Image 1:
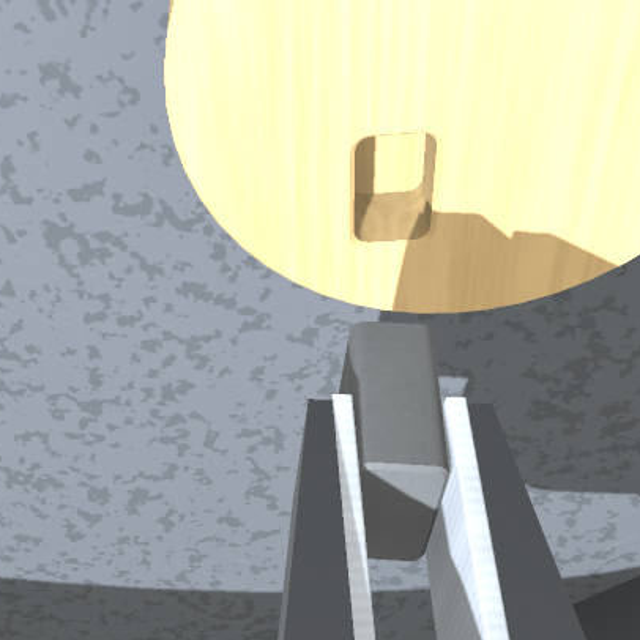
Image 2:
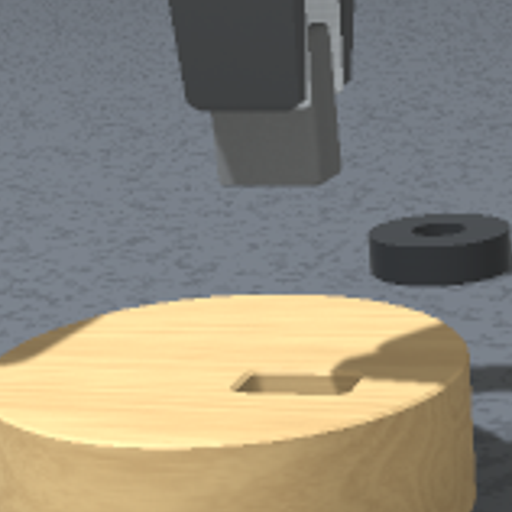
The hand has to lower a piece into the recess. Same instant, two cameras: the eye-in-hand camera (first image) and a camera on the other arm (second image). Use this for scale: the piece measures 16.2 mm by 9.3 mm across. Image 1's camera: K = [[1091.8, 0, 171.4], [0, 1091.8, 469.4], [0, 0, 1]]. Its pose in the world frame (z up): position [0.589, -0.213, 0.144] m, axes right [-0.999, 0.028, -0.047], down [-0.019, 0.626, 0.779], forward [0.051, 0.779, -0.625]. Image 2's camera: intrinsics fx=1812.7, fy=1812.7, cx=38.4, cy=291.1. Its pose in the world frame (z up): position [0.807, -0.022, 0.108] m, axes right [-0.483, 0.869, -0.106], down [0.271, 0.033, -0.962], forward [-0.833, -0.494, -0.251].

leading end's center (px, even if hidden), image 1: [382, 371]
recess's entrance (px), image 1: [394, 193]
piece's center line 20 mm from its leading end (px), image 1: [391, 507]
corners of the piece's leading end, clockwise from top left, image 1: [355, 321], [430, 325], [406, 417], [338, 413]
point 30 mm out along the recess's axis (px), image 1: [414, 353]
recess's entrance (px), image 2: [296, 381]
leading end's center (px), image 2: [280, 179]
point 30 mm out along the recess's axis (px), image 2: [282, 185]
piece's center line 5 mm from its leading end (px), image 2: [277, 145]
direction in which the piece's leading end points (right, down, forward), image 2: [0.13, 0.95, 0.27]
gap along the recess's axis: 31.7 mm
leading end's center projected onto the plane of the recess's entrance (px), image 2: [296, 389]
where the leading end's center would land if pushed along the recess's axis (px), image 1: [364, 201]

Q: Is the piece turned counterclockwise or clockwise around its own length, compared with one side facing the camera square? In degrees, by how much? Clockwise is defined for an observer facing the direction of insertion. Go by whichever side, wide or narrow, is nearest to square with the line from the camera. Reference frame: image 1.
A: clockwise, 11 degrees

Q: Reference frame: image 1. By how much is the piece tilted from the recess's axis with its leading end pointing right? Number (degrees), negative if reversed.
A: 1

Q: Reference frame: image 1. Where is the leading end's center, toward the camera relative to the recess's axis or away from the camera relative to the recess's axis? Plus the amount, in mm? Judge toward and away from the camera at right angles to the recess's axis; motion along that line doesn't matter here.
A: away, 0.5 mm

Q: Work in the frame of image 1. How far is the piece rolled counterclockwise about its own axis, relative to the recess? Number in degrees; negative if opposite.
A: -7

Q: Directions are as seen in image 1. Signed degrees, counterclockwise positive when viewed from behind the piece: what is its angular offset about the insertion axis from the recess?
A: -7

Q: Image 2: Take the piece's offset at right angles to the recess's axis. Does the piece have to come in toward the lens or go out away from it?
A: out
